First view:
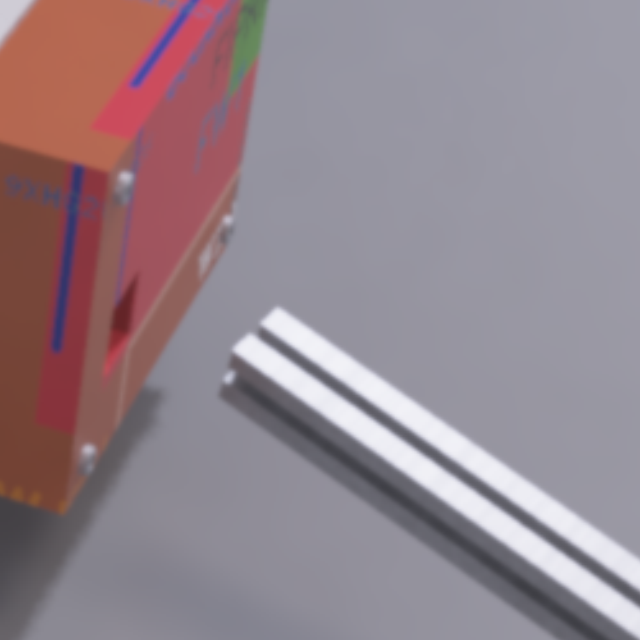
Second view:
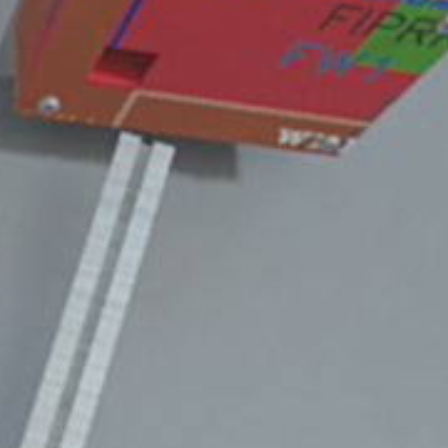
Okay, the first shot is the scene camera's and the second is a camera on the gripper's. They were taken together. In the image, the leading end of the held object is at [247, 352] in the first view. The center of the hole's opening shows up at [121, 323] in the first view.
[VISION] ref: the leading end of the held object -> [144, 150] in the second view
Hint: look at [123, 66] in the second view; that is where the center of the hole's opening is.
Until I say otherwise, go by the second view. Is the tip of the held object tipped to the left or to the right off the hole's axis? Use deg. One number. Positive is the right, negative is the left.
18

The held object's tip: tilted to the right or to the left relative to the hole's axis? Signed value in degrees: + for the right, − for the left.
18

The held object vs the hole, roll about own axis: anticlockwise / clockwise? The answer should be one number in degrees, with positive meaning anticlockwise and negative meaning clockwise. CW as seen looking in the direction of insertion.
12

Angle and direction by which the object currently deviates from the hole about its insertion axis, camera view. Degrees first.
12° counterclockwise

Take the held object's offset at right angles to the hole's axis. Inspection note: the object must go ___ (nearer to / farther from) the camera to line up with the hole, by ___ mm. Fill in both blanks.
Nearer to, 3.5 mm

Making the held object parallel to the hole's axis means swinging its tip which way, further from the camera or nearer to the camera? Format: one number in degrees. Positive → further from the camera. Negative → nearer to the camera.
6

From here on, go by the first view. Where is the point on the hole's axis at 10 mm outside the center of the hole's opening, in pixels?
[193, 344]

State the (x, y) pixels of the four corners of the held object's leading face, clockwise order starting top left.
[233, 349], [277, 308], [261, 355], [217, 396]

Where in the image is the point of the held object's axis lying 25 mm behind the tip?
[401, 461]

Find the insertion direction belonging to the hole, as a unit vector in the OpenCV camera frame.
[-0.92, -0.28, 0.27]

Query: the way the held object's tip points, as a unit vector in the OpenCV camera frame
[-0.76, -0.57, 0.33]

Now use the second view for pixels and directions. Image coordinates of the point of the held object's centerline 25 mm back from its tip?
[106, 273]

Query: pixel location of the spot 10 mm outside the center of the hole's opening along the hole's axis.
[124, 112]

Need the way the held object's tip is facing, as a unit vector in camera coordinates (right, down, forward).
[0.30, -0.93, 0.21]

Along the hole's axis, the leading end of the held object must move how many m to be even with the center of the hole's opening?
0.0163 m

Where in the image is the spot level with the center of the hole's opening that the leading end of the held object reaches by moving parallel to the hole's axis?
[141, 75]

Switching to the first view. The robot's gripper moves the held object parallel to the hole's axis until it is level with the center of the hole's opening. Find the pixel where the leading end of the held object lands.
[130, 318]
